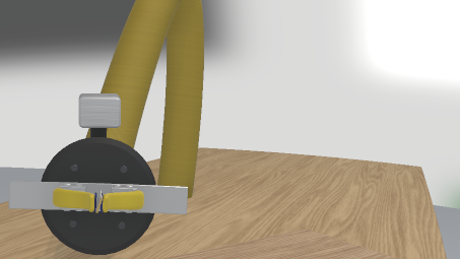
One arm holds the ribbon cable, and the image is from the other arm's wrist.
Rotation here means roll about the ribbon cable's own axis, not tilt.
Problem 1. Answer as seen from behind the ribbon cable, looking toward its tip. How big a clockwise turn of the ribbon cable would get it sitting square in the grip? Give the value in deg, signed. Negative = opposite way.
16
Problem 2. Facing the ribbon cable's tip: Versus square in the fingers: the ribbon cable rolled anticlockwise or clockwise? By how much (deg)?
16° clockwise
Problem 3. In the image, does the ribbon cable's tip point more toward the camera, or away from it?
toward
